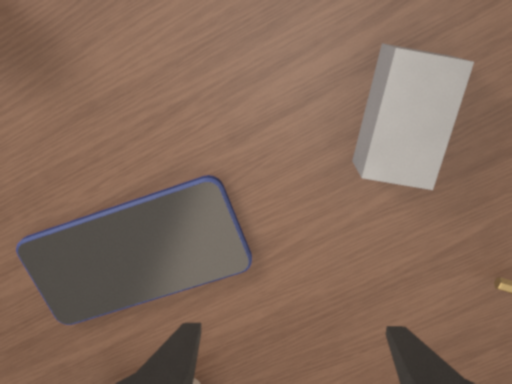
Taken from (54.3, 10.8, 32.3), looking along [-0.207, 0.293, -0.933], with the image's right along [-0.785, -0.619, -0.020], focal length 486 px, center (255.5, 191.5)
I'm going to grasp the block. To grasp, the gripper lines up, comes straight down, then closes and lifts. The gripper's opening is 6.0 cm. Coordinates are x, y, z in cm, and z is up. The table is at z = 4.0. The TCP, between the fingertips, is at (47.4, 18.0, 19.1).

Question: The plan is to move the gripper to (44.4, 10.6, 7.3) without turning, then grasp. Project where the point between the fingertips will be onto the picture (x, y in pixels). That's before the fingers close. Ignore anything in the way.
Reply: (417, 127)

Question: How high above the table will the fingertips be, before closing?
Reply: 3.3 cm

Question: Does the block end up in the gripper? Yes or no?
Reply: No
